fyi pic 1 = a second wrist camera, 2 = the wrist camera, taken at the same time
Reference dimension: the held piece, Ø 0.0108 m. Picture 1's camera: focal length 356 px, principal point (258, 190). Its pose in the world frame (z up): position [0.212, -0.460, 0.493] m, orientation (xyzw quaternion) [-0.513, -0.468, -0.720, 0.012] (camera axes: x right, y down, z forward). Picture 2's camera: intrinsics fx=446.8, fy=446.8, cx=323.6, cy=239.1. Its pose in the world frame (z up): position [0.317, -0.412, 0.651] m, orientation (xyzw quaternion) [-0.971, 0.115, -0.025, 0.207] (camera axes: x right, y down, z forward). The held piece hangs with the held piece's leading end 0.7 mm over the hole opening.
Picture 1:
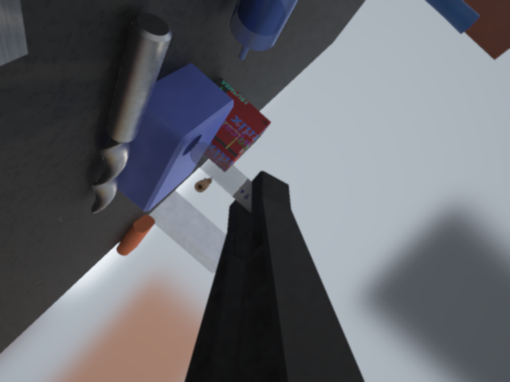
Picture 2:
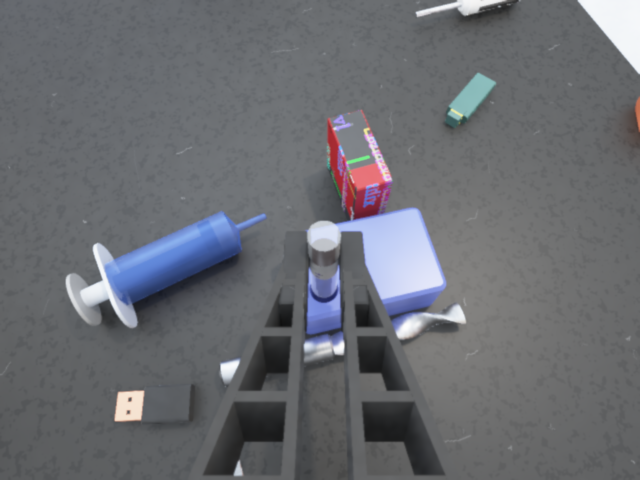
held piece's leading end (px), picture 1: (193, 146)
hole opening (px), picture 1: (192, 145)
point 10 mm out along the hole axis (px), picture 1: (209, 160)
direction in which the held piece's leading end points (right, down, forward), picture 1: [-0.75, -0.66, -0.04]
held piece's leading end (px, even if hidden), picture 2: (324, 288)
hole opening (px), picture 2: (324, 289)
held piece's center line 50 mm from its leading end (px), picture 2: (324, 242)
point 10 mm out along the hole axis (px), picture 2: (324, 281)
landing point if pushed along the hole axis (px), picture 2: (324, 289)
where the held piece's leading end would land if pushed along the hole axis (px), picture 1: (192, 145)
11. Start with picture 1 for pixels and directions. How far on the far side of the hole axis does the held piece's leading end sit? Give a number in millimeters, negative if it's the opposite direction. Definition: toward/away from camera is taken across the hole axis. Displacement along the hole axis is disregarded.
0.0
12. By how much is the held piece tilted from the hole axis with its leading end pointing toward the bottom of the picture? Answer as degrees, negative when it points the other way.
0.0
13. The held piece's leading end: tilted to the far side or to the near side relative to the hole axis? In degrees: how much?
0.0°
